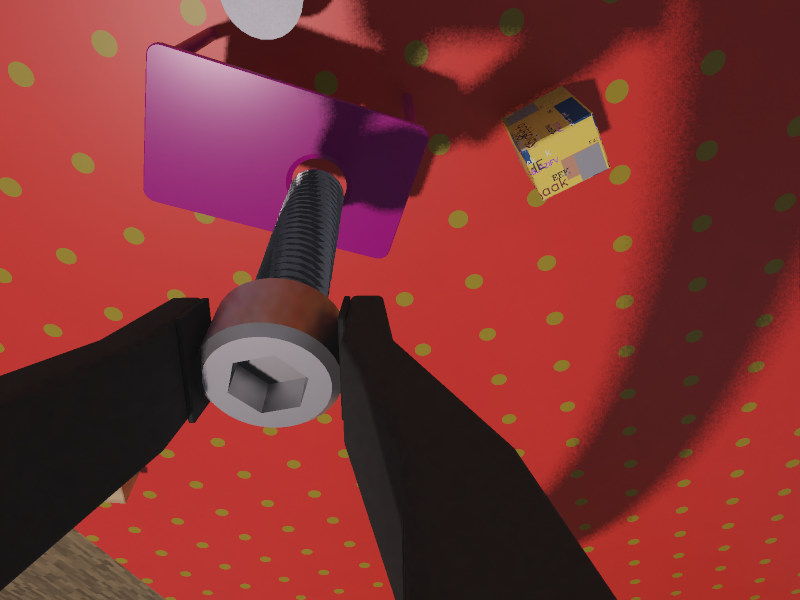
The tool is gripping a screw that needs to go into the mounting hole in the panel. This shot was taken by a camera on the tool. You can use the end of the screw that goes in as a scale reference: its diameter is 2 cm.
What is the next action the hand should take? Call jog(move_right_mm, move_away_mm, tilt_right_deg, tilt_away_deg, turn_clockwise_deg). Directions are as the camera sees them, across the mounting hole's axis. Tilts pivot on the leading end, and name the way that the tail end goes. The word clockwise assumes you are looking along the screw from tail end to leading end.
jog(0.0, -0.1, 0, 0, 0)
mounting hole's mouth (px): [318, 185]
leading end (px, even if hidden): [316, 193]
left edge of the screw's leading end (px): [292, 186]
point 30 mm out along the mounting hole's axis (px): [309, 223]
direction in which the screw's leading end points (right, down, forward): [-0.03, -0.59, 0.81]
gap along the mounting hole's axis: 0.007 m
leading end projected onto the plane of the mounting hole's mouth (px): [318, 185]
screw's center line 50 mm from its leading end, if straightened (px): [297, 267]
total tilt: 0°
